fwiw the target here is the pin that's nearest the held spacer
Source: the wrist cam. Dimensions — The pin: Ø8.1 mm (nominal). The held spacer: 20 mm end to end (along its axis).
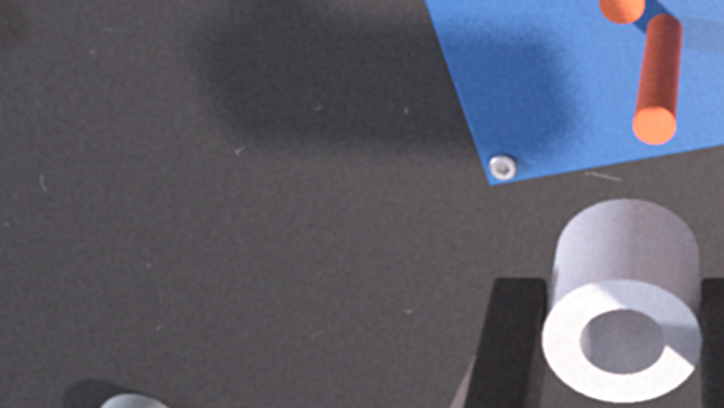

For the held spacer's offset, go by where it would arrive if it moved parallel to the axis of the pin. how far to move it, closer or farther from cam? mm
closer, 6.1 mm
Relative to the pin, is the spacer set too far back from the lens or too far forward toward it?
Too far back from the lens, 6.1 mm.
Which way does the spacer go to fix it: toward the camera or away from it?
Toward the camera, 6.1 mm.
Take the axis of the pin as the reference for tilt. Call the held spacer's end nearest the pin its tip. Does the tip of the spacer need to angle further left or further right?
Further right
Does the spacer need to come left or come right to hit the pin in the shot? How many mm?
Right, 1.9 mm
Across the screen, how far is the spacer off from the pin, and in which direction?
1.9 mm to the left
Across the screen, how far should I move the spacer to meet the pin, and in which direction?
1.9 mm to the right
